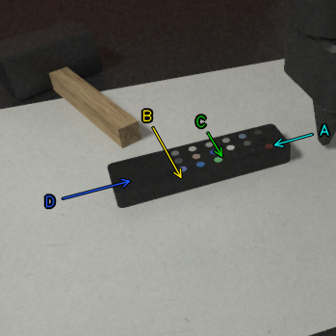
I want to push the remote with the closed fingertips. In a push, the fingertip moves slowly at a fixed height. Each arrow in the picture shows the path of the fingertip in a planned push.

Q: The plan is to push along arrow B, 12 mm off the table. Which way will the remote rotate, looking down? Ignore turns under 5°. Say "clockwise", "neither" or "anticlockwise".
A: anticlockwise

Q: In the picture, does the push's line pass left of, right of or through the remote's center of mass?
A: Left of it

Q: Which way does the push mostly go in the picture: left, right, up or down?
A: down

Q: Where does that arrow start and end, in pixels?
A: From (153, 127) to (180, 177)
